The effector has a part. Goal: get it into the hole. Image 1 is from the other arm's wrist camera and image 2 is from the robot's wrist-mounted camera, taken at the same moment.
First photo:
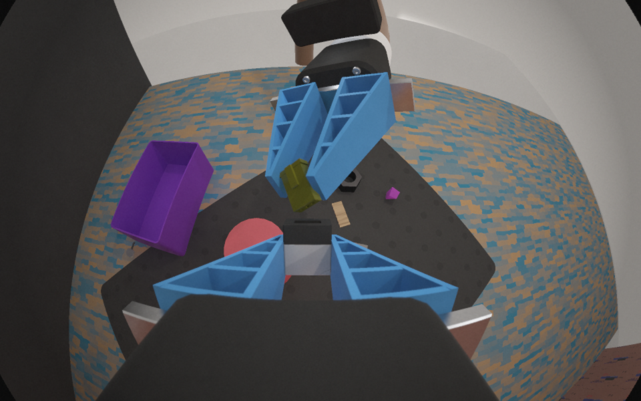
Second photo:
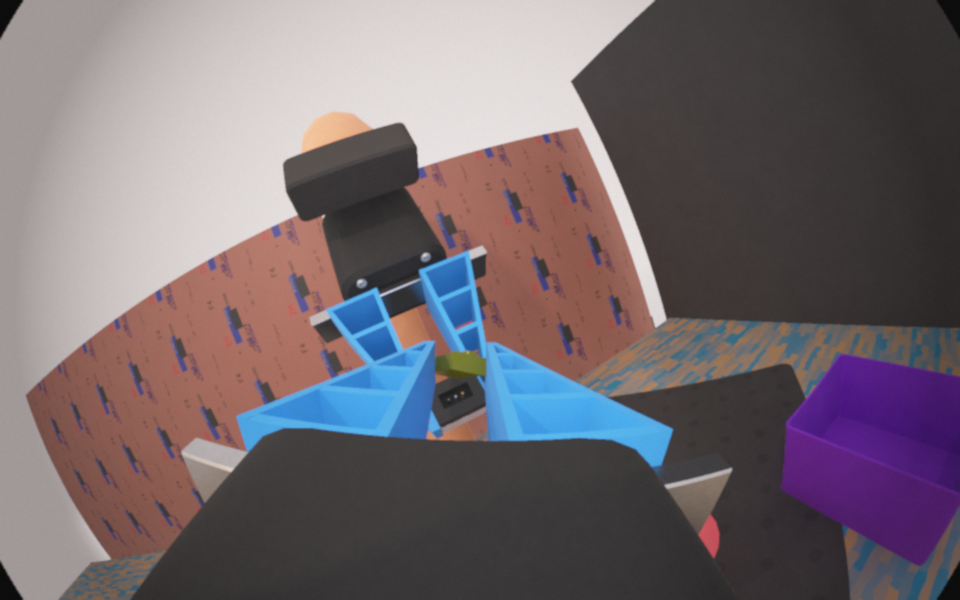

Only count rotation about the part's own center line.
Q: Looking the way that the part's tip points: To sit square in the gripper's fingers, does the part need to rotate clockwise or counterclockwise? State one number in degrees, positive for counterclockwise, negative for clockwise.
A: 6

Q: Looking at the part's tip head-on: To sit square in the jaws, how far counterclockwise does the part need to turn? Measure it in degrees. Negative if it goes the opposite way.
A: -6

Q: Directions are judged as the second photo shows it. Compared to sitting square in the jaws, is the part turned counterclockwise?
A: no

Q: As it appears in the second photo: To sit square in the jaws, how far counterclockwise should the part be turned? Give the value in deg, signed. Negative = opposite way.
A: 6
